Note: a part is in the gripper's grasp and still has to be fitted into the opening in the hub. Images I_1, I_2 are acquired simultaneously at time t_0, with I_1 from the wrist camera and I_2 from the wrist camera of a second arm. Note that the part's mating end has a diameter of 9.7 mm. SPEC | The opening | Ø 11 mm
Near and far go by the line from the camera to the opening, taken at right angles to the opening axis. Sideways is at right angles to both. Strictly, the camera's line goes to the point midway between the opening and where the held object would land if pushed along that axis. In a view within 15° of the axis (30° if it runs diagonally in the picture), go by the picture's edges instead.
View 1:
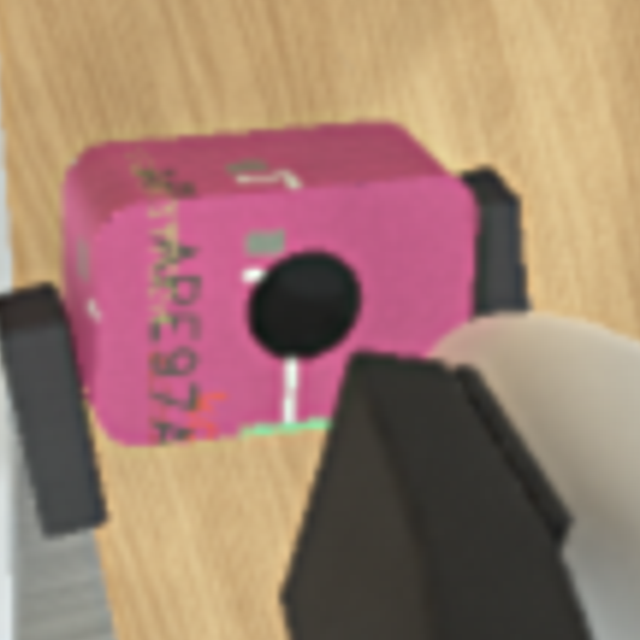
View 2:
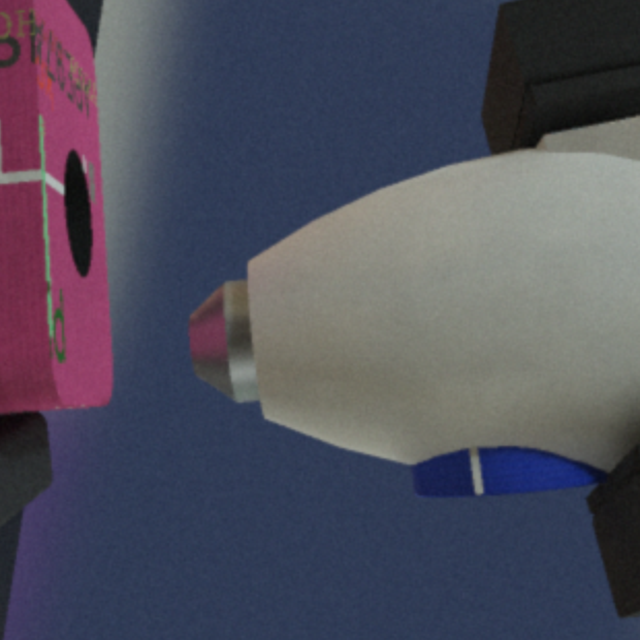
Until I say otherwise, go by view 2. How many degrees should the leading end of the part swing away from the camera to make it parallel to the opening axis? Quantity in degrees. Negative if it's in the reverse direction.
0
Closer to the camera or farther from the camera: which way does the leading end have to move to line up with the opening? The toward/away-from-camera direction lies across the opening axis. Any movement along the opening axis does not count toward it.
Farther
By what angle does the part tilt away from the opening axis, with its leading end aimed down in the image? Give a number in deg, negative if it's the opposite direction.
1
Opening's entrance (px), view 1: (304, 306)
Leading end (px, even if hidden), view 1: (465, 357)
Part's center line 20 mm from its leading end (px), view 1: (548, 461)
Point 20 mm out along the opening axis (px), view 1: (374, 403)
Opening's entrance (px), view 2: (78, 213)
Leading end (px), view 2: (193, 345)
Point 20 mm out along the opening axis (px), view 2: (313, 191)
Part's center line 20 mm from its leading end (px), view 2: (443, 320)
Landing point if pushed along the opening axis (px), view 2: (80, 354)
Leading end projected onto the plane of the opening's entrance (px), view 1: (429, 315)
